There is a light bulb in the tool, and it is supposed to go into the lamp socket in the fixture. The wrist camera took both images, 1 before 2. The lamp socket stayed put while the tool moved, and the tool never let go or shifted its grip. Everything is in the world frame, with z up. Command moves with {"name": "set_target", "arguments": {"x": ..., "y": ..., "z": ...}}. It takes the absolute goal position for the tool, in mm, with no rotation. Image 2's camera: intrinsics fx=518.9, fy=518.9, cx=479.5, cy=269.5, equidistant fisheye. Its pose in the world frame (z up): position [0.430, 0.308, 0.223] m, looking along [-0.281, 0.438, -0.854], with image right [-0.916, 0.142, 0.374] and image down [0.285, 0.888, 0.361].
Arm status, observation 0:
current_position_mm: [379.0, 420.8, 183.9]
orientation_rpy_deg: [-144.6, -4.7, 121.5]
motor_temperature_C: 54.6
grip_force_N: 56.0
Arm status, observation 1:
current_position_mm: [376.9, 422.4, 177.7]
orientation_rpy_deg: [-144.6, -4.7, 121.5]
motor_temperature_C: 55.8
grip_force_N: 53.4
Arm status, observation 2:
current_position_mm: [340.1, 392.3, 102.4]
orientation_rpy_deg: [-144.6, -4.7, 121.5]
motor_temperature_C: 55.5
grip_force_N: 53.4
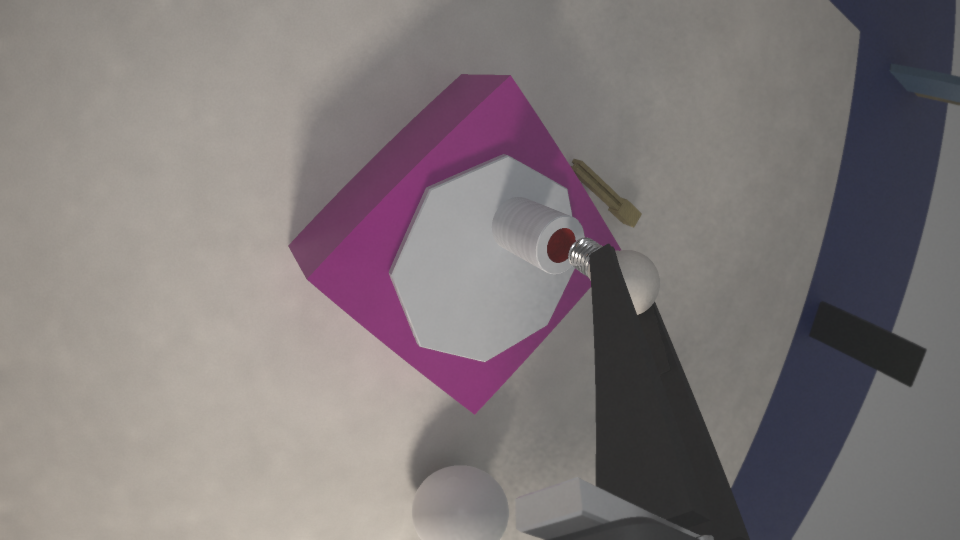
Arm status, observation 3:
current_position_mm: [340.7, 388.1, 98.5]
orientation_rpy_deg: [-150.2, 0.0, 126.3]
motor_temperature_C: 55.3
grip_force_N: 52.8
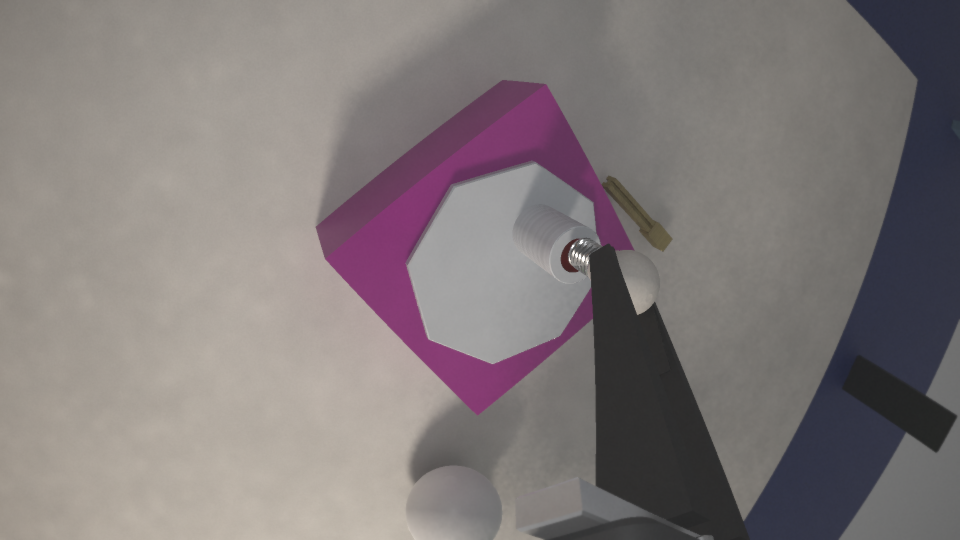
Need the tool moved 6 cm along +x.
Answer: {"name": "set_target", "arguments": {"x": 400.7, "y": 388.1, "z": 98.5}}
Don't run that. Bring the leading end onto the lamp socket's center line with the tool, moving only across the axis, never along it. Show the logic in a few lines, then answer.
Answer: Now at [340.7, 388.1, 98.5]
Move by [0.5, 2.3, 0.0]
x: 340.7 + 0.5 = 341.2
y: 388.1 + 2.3 = 390.4
z: 98.5 + 0.0 = 98.5
So: {"name": "set_target", "arguments": {"x": 341.2, "y": 390.4, "z": 98.5}}
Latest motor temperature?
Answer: 55.3 C
